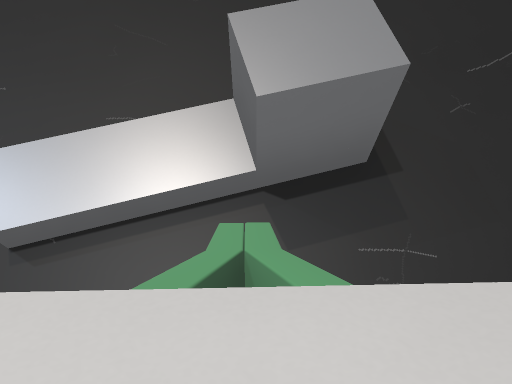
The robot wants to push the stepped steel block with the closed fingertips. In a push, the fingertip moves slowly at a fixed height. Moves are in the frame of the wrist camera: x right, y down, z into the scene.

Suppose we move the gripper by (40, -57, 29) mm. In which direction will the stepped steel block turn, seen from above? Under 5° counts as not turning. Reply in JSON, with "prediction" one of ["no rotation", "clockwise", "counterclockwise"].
{"prediction": "counterclockwise"}

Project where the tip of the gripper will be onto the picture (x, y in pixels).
(362, 82)

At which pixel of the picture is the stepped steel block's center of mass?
(241, 123)

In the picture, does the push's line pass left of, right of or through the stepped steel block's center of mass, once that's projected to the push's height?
Right of it

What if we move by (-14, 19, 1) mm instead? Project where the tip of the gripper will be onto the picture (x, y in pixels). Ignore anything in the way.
(194, 328)
